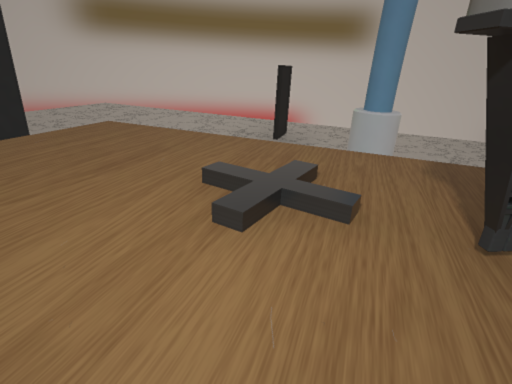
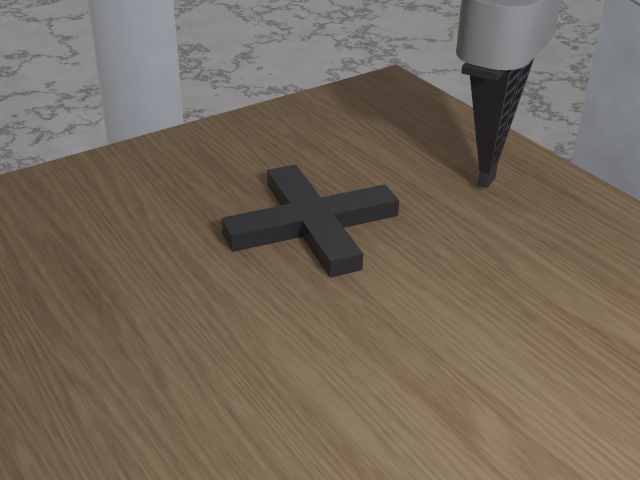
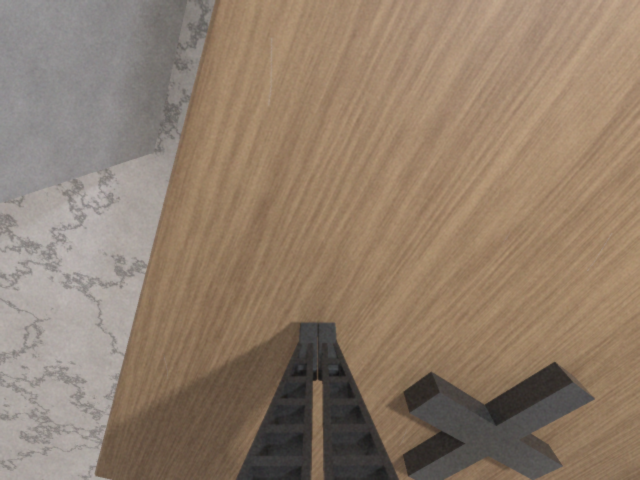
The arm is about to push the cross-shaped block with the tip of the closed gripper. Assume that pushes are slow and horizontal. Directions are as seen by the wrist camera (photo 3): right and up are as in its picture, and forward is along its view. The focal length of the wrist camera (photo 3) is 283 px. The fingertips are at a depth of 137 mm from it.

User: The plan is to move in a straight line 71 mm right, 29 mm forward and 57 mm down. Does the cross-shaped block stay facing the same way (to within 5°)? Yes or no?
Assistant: Yes
